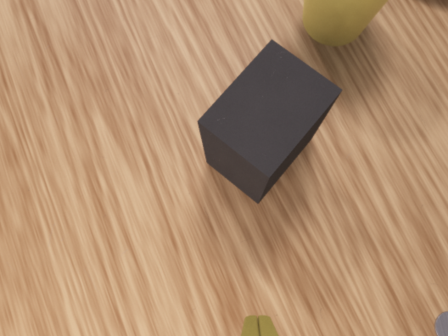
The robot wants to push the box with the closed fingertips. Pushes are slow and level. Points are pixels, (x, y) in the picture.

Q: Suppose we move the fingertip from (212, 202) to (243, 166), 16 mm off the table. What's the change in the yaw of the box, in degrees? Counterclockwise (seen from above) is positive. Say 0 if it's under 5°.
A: 0
